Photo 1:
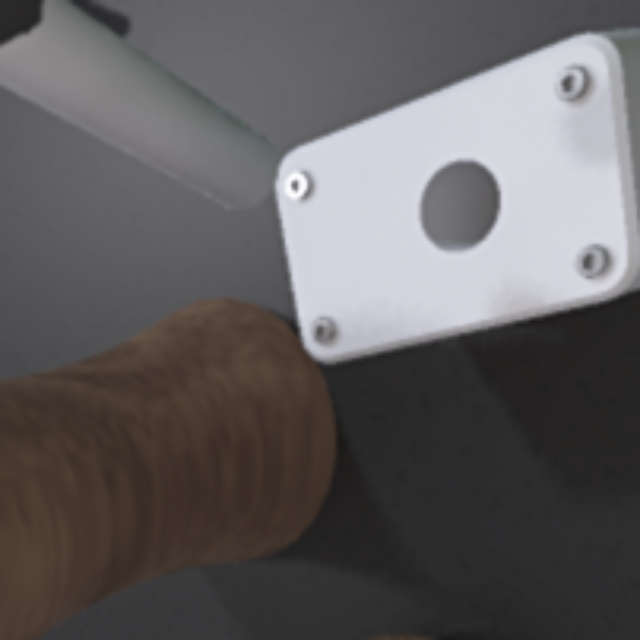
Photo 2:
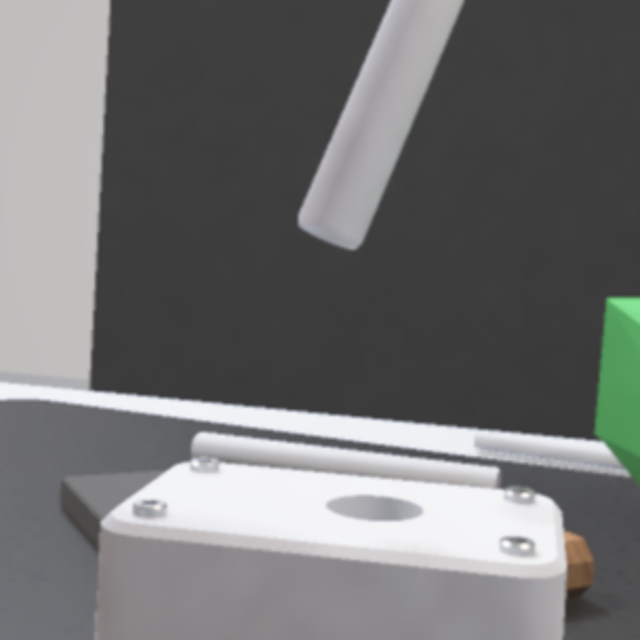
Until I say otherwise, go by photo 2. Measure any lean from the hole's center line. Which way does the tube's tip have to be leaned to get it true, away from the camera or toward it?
Away
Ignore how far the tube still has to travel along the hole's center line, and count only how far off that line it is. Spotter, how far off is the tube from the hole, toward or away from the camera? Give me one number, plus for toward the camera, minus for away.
-12.4 mm
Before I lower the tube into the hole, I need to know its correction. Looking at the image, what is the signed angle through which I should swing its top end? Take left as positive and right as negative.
20°
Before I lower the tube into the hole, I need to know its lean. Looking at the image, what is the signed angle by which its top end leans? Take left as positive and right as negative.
-20°
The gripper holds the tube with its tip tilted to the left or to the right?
The tip is tilted to the left.
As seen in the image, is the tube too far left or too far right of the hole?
Too far left
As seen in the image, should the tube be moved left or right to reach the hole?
Right
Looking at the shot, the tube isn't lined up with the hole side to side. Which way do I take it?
Right
